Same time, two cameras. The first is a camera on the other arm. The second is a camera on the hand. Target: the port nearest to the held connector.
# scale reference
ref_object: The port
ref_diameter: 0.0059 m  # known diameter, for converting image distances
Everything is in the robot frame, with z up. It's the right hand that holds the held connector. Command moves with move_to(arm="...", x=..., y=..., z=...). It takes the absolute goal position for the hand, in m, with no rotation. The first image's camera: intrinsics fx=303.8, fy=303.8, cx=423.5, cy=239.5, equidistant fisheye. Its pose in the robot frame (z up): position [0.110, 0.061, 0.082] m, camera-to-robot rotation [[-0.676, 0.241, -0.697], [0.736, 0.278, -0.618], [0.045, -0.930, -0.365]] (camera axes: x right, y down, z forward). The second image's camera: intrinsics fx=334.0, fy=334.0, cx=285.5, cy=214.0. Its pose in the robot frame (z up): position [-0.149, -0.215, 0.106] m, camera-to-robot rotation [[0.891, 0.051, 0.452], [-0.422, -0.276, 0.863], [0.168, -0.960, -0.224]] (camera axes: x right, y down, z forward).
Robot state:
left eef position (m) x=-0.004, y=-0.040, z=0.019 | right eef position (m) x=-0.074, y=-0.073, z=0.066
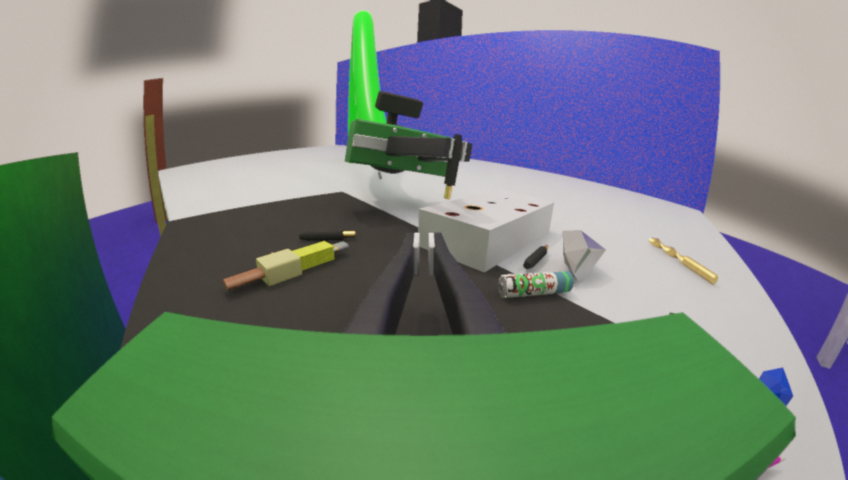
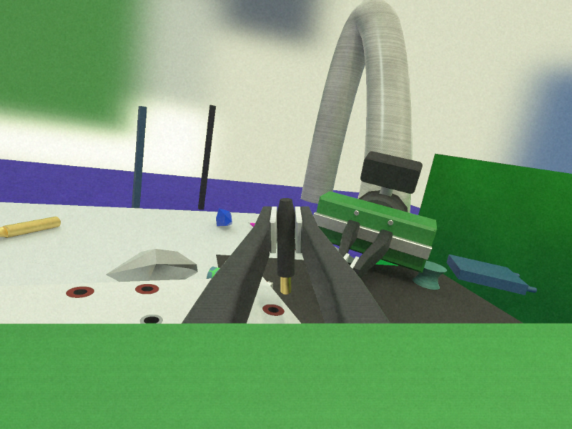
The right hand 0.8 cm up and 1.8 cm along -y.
move_to(arm="right", x=-0.074, y=-0.091, z=0.074)
